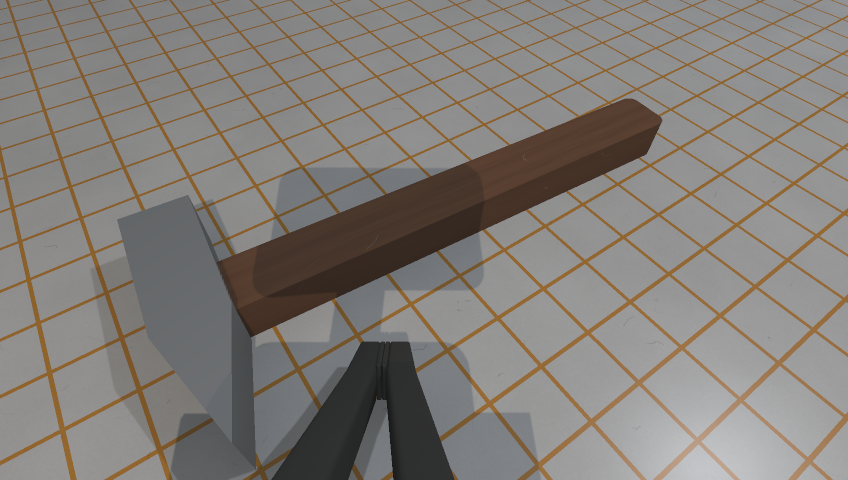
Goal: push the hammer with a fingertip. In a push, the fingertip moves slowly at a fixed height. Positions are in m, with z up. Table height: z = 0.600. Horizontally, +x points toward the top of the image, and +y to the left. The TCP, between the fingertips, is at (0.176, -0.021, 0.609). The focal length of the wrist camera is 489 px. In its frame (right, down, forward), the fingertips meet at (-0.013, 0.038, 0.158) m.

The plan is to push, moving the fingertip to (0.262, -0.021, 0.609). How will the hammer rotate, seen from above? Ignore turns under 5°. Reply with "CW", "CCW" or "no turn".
CCW

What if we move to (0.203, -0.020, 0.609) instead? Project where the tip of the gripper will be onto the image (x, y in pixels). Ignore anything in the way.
(385, 287)
